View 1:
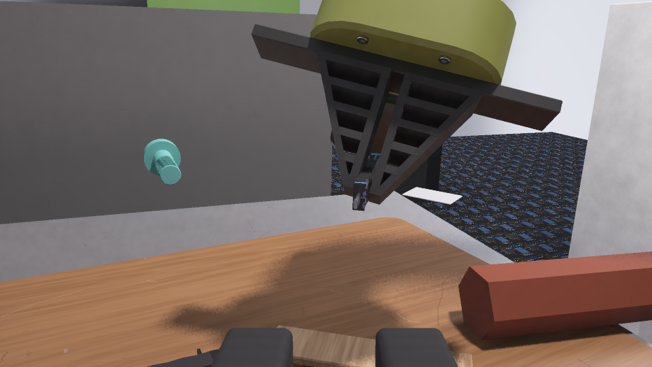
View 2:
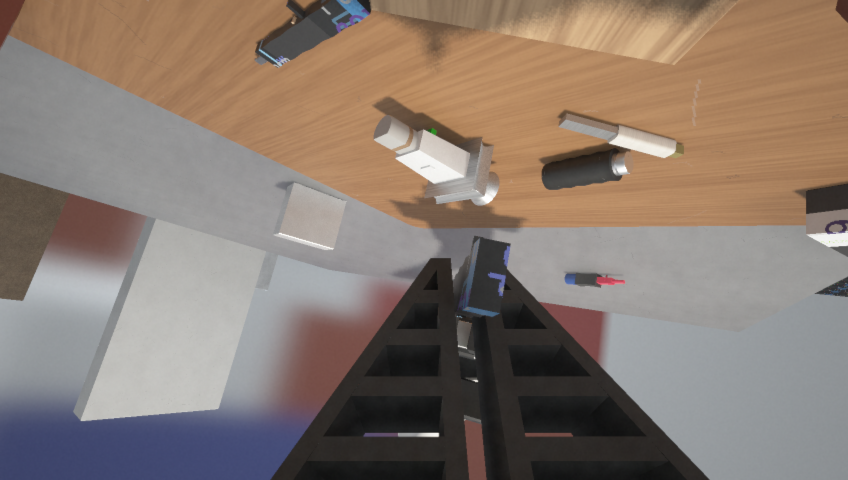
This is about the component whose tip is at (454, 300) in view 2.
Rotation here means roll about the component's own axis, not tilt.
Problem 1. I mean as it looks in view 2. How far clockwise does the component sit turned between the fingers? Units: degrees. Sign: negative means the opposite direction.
12
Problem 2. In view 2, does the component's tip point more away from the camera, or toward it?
Away
